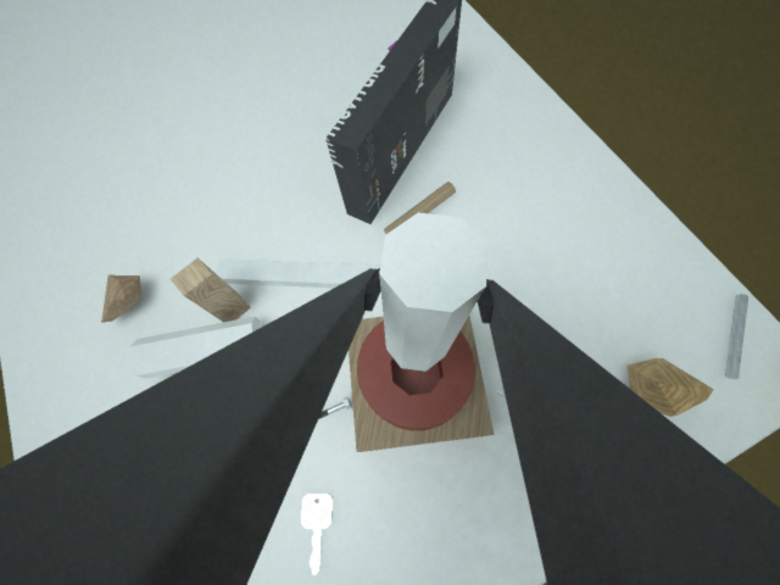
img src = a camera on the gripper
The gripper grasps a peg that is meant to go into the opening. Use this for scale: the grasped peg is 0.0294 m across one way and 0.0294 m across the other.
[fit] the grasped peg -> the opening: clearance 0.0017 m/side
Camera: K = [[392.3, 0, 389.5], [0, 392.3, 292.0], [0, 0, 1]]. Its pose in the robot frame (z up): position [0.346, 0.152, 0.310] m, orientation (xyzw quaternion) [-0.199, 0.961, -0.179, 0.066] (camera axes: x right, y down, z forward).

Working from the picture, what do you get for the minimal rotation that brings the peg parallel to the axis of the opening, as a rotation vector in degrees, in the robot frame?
[0, 3, 0]
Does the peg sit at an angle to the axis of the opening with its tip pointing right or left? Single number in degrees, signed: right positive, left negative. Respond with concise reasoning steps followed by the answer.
Tip at (416, 340)
50 mm back along its center line: (423, 309)
If it were straight, that would be at (417, 307)
The difference has a component of 5.8 px right
At about 2.6 px/mm, that's 5.8 / 2.6 = 2.2 mm
Its rear end leans asin(2.2 / 50) = 3° that way, so its tip points left
Answer: -3
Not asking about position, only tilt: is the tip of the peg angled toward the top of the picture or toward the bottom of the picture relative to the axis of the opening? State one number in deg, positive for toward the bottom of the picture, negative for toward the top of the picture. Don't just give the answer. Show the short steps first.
Tip at (416, 340)
50 mm back along its center line: (423, 309)
If it were straight, that would be at (417, 307)
The difference has a component of 2.1 px toward the bottom of the picture
At about 2.45 px/mm, that's 2.1 / 2.45 = 0.9 mm
Its rear end leans asin(0.9 / 50) = 1° that way, so its tip points toward the top of the picture
Answer: -1
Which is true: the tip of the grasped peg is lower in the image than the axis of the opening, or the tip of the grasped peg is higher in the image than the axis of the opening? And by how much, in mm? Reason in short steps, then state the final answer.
Tip at (416, 340), opening at (416, 368)
Gap along the axis ≈ 62.3 mm
Pushed straight in, it lands at (416, 365)
Its miss has a component of 3.4 px toward the top of the picture
Scale that way ≈ 1.54 px/mm
Offset = 3.4 / 1.54 = 2.2 mm
Answer: higher, 2.2 mm
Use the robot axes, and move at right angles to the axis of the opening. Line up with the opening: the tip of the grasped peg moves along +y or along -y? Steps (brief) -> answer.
Move right ≈ 0.2 mm, along [-0.91, -0.41, 0.00]
Move toward the bottom of the picture ≈ 2.2 mm, along [-0.41, 0.91, 0.00]
y: 0.2 × -0.41 + 2.2 × 0.91 = 1.9 mm
Answer: +y
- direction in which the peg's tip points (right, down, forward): [0.01, 0.35, 0.93]
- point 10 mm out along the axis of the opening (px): (416, 365)
